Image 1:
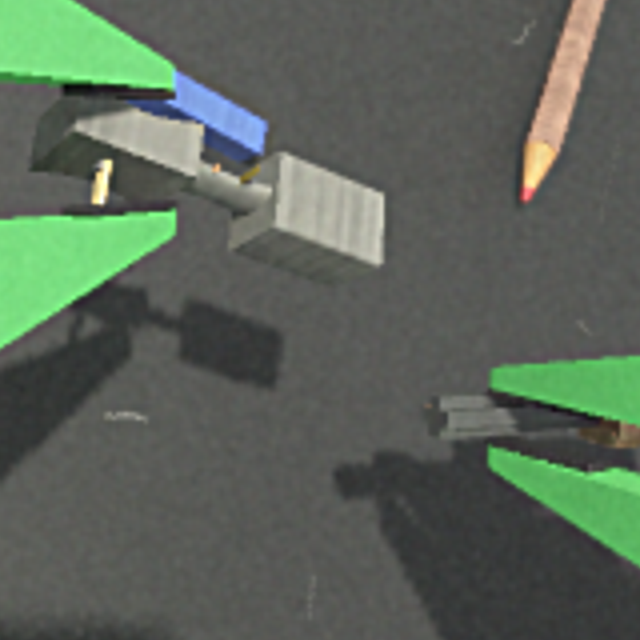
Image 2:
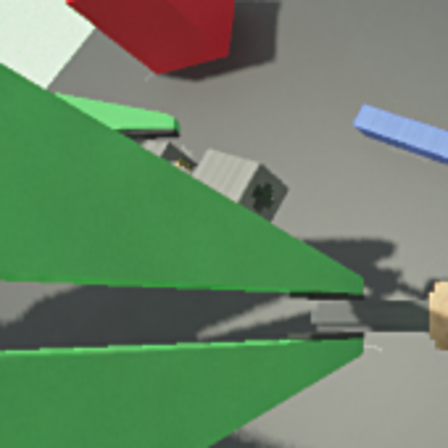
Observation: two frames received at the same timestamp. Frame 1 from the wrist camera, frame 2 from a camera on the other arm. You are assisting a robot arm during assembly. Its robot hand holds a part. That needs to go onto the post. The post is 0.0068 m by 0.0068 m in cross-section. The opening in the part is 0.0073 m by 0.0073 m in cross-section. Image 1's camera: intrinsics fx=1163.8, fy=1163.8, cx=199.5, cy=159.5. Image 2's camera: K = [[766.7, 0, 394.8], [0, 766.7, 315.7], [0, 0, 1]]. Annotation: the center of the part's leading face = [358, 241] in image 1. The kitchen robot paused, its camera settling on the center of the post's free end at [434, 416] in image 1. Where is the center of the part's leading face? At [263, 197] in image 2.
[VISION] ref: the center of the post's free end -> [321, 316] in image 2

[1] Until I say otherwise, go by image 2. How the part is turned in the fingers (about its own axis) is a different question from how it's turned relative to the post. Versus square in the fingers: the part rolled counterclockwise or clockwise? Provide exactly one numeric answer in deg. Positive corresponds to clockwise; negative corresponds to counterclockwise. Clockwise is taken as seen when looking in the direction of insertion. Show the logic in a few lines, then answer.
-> Across its leading end, its midline runs from [250, 220] to [276, 175]
Square in the fingers, that would run from [258, 223] to [269, 171]
So it's rolled about 23° counterclockwise
So: -23

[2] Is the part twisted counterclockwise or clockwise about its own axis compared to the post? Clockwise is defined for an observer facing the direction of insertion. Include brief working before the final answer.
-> Across its leading end, its midline runs from [250, 220] to [276, 175]
Matched to the post, that would run from [258, 223] to [269, 171]
So it's rolled about 23° counterclockwise
So: counterclockwise
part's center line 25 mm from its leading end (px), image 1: [225, 189]
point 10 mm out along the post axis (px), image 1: [383, 420]
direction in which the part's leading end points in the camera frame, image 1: [0.85, 0.34, 0.41]
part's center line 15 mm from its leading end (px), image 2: [224, 185]
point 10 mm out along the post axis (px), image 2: [290, 316]
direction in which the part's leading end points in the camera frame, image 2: [0.76, 0.30, -0.58]
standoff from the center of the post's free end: 17.3 mm
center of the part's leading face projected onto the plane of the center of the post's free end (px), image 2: [315, 190]
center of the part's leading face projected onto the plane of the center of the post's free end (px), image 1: [448, 242]

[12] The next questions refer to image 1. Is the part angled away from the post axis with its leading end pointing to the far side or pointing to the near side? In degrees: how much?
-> 3° to the far side
